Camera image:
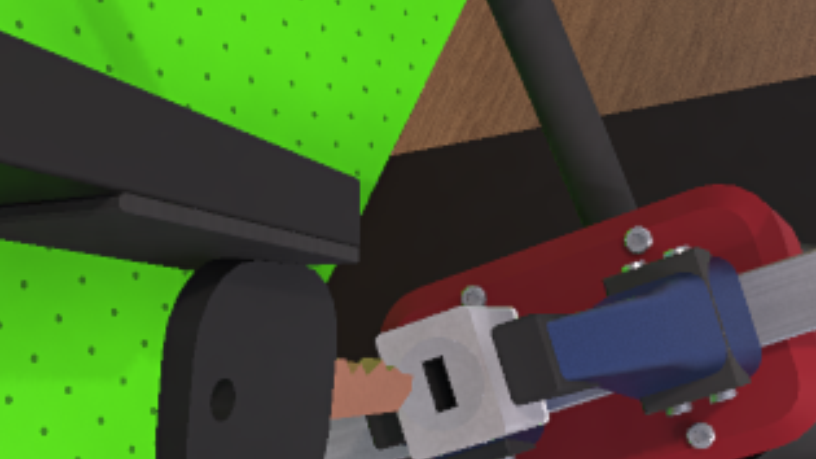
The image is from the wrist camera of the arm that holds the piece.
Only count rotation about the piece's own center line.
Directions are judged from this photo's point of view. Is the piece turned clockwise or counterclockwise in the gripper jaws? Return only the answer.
Clockwise
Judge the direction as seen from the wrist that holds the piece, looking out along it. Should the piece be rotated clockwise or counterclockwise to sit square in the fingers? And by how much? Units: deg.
8° counterclockwise
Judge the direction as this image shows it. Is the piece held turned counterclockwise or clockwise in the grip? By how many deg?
8° clockwise
